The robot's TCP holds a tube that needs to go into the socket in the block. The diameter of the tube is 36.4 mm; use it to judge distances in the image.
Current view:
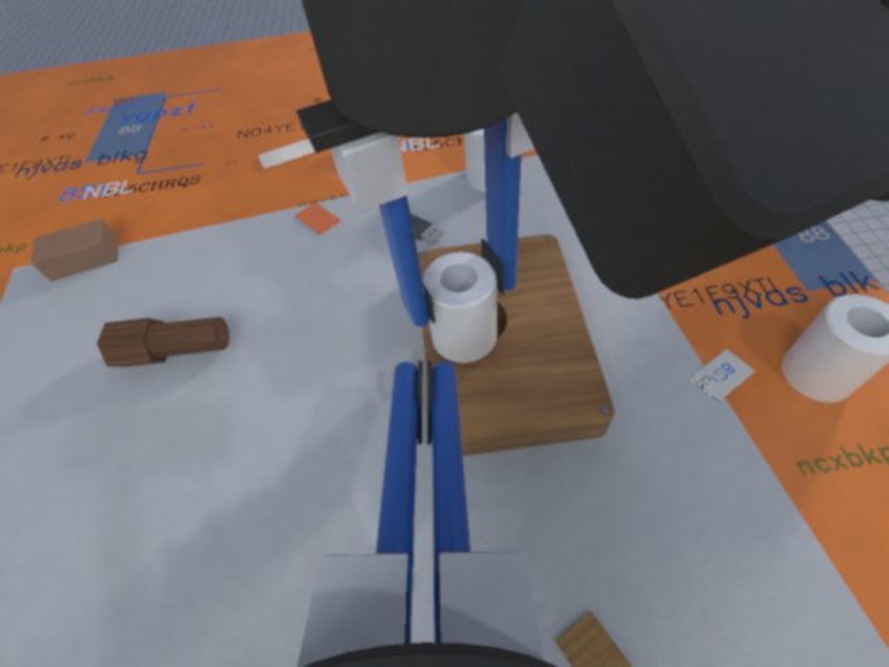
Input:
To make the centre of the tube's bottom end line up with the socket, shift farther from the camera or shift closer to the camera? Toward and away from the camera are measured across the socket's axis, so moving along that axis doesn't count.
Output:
Farther

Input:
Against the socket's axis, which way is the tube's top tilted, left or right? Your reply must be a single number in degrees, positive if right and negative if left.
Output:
0

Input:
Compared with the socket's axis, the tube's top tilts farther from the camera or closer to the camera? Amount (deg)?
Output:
0 degrees

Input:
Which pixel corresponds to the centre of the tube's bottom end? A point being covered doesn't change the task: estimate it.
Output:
(464, 335)

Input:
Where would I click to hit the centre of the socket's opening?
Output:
(475, 319)

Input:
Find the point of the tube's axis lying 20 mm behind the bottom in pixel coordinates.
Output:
(462, 313)

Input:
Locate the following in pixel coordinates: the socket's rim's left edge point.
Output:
(442, 322)

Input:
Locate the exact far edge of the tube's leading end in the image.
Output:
(462, 310)

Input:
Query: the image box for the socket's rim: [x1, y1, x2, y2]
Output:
[442, 294, 507, 346]

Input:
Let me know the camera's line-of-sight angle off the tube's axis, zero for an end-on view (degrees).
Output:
35

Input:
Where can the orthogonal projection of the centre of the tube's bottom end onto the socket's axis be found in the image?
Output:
(474, 315)

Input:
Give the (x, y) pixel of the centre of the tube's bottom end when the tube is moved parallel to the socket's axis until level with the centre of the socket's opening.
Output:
(464, 339)

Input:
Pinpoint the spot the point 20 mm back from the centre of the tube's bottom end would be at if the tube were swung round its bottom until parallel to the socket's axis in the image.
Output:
(462, 313)
